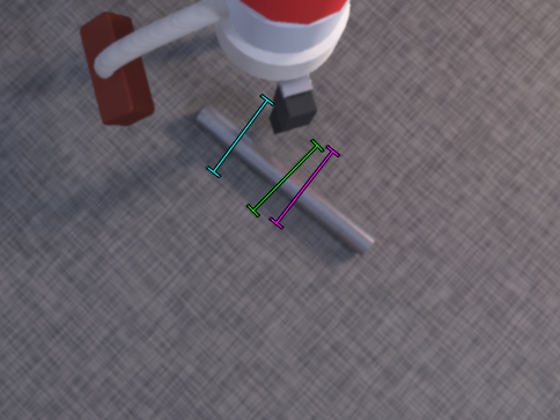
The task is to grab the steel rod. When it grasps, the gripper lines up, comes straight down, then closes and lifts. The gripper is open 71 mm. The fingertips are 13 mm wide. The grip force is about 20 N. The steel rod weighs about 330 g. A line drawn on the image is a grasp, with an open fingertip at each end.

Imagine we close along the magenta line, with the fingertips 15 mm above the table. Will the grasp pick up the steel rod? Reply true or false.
false
